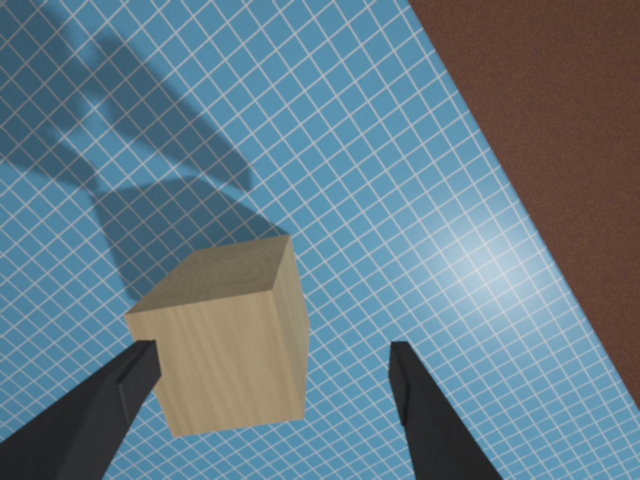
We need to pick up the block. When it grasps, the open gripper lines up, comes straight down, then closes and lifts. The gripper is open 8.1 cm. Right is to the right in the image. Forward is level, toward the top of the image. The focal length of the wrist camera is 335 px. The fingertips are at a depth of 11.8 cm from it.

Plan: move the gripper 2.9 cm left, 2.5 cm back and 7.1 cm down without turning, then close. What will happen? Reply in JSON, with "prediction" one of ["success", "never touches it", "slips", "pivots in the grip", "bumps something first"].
{"prediction": "success"}
